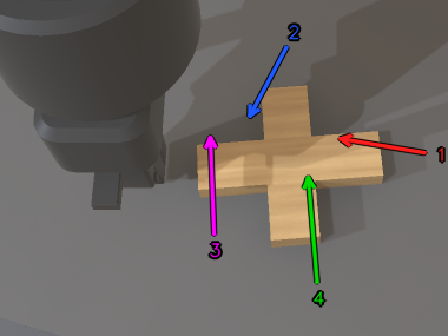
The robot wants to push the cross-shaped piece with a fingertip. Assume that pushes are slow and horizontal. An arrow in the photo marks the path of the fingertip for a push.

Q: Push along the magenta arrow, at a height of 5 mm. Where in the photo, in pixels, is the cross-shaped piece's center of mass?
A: [289, 164]

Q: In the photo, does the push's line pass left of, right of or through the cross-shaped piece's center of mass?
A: Left of it

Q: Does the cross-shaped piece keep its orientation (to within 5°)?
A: No
